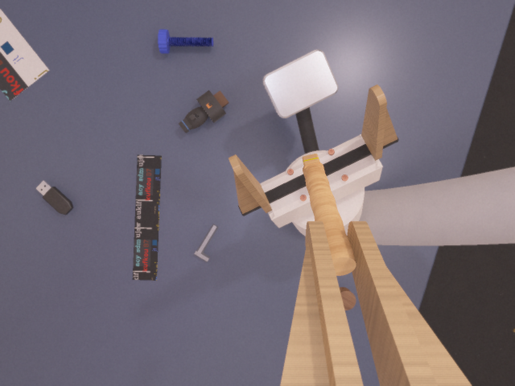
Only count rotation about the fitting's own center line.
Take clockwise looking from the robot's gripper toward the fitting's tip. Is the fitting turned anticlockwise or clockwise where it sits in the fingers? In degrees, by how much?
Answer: 13.9° anticlockwise

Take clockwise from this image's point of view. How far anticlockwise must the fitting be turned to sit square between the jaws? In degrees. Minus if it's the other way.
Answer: -13.9

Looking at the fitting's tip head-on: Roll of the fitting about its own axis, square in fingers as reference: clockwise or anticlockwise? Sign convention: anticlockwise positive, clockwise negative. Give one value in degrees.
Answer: -13.9

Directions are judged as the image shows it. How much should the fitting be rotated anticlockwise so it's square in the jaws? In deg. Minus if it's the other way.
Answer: -13.9
